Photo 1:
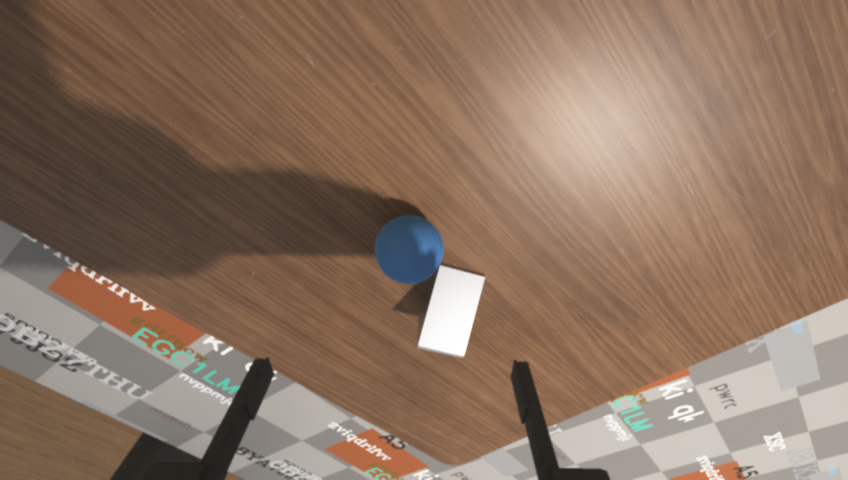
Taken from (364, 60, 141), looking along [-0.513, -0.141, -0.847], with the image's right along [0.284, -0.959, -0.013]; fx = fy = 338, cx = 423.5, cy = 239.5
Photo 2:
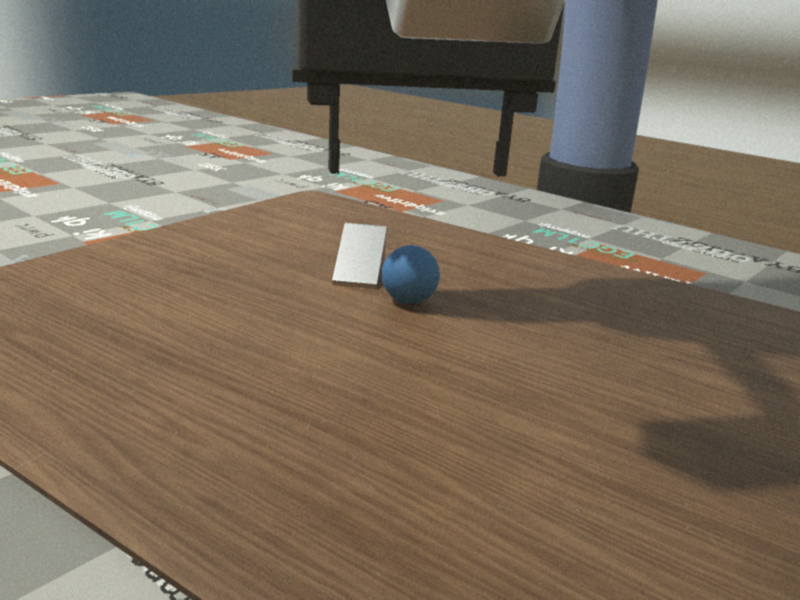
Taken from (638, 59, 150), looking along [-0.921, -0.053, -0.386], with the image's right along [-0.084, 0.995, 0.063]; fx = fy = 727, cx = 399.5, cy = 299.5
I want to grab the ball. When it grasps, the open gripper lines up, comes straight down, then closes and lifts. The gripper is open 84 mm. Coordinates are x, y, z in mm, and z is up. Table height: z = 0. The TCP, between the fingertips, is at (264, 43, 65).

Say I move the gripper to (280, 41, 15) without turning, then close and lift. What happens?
It's held firmly, and lifts cleanly.

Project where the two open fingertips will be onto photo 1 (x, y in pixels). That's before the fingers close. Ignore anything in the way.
(320, 251) and (506, 252)

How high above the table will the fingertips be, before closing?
15 mm
